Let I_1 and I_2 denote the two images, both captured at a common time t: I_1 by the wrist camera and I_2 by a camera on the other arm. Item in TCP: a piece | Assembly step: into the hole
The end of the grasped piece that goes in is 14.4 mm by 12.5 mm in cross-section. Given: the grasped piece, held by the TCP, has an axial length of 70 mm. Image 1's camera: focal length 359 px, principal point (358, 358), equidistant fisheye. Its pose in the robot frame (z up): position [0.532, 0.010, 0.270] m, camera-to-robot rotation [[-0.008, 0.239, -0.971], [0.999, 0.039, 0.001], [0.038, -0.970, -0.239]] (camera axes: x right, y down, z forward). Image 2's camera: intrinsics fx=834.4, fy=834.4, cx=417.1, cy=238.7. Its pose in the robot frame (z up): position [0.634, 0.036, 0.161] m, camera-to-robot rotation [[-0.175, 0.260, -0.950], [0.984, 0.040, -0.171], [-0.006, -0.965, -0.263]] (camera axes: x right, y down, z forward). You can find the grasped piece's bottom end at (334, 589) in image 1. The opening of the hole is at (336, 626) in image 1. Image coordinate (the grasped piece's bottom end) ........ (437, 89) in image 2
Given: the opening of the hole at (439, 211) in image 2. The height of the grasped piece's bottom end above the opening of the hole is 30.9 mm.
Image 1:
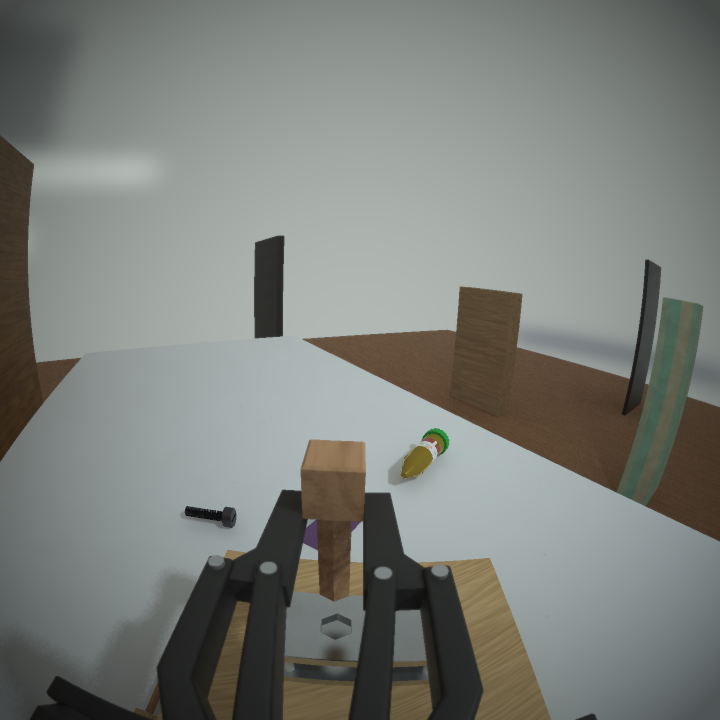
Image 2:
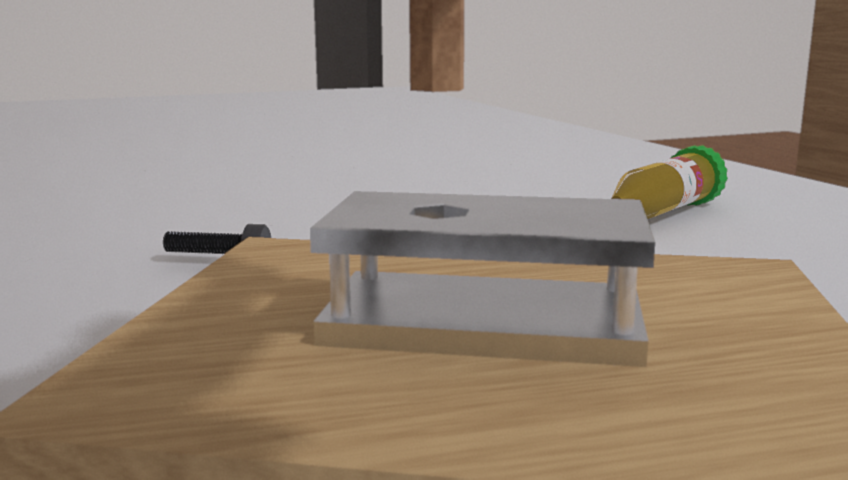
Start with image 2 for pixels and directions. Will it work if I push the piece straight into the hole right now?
Yes. It's lined up and straight, so push it straight in.
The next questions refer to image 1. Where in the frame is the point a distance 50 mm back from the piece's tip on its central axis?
(334, 501)
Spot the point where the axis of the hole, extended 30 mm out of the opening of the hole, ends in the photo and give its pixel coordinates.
(335, 590)
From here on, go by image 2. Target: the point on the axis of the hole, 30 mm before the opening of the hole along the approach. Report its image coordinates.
(439, 93)
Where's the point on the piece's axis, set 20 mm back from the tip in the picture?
(437, 5)
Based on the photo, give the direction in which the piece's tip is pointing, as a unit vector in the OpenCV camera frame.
[0.01, 0.97, 0.26]
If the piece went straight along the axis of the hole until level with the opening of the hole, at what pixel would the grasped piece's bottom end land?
(437, 211)
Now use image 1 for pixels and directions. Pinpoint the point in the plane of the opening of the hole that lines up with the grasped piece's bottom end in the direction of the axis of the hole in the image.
(335, 626)
